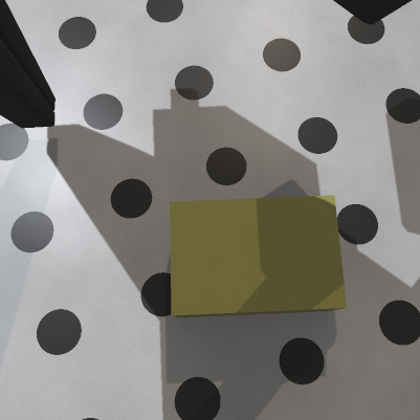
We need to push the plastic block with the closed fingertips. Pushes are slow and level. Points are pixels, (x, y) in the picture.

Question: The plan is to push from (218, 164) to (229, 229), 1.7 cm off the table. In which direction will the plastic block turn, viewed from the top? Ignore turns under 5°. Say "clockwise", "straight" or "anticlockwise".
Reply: anticlockwise
